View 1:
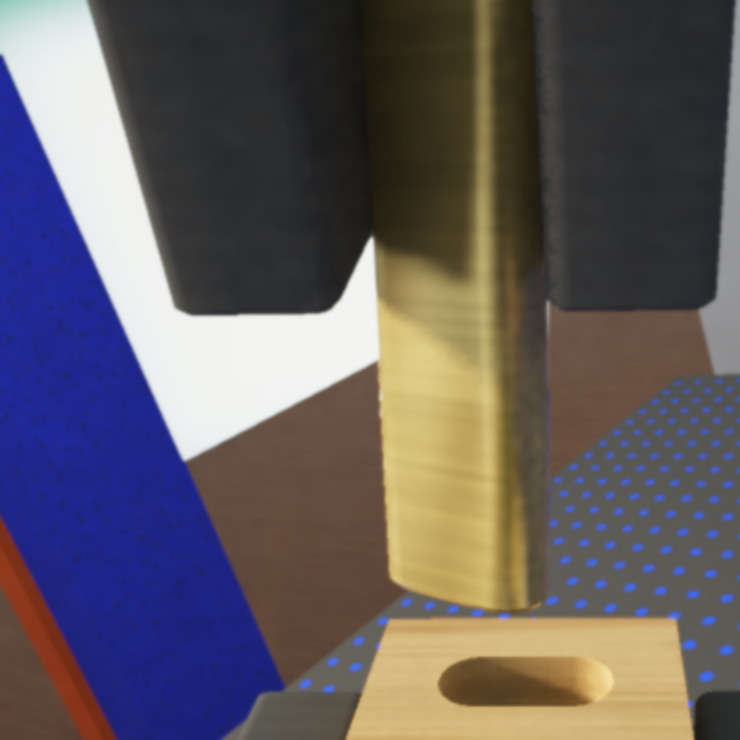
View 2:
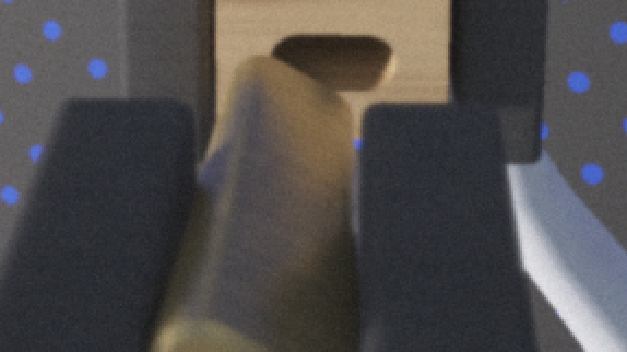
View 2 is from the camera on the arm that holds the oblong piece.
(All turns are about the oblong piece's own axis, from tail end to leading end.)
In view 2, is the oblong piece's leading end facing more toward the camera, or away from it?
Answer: Away
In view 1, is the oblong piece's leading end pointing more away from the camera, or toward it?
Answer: Away
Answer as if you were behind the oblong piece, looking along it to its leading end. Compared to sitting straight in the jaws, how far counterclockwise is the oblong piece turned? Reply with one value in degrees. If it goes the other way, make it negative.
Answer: -29.2
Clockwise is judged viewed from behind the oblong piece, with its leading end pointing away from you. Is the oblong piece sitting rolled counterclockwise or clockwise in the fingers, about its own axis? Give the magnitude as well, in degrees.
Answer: Clockwise, 29.2°
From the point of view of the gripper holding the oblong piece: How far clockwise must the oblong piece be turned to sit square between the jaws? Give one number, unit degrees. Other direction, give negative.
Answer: -29.2
